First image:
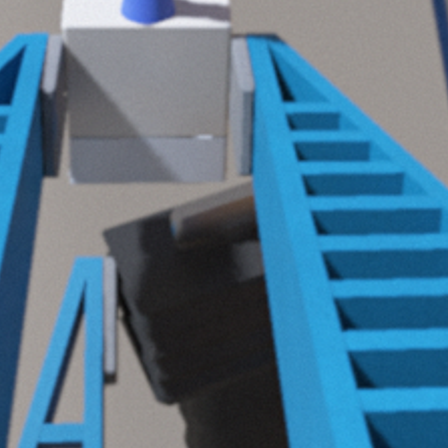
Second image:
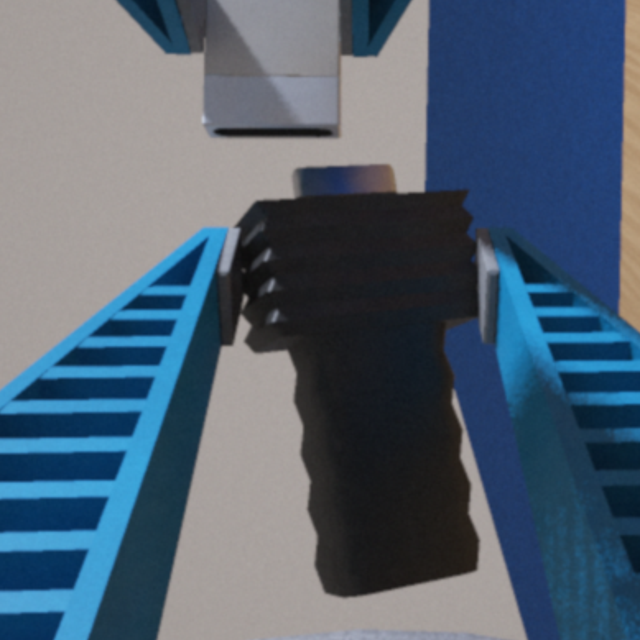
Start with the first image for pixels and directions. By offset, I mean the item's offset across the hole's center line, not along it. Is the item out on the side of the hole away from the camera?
Yes
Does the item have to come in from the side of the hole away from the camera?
Yes
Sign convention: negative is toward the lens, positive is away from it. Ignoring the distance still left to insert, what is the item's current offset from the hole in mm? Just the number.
0.9
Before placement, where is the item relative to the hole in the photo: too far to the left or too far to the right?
It's too far to the right.
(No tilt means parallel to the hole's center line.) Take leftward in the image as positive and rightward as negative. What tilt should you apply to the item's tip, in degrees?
-8°
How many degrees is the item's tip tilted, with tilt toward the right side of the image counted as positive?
-8°
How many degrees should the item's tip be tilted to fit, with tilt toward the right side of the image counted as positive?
8°
